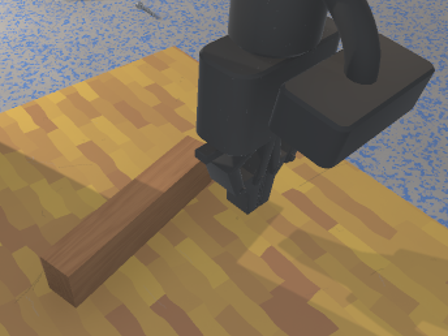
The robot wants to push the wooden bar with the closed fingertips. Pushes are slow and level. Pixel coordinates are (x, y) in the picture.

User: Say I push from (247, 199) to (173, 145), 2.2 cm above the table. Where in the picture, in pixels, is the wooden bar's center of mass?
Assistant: (136, 213)

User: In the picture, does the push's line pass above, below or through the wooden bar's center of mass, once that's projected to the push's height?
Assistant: Above it

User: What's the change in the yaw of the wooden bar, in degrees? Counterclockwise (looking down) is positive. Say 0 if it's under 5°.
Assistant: 29
